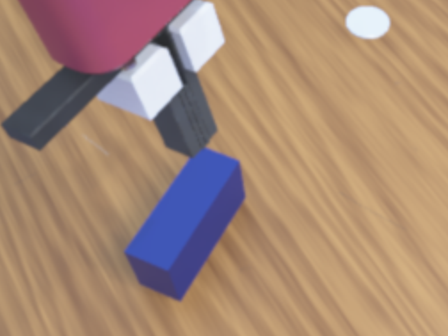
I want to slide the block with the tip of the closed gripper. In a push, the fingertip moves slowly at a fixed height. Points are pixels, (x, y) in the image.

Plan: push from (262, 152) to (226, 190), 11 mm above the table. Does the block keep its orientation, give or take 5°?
Yes.
